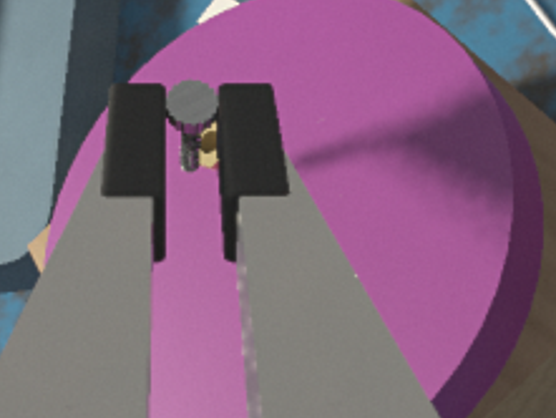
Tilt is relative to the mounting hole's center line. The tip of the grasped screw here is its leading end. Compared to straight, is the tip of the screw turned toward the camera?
No
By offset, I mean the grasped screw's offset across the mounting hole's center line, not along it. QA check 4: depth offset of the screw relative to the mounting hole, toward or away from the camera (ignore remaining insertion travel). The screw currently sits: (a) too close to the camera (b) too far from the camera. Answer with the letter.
a
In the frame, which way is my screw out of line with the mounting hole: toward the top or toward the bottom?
bottom
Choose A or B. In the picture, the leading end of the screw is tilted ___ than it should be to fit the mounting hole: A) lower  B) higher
A
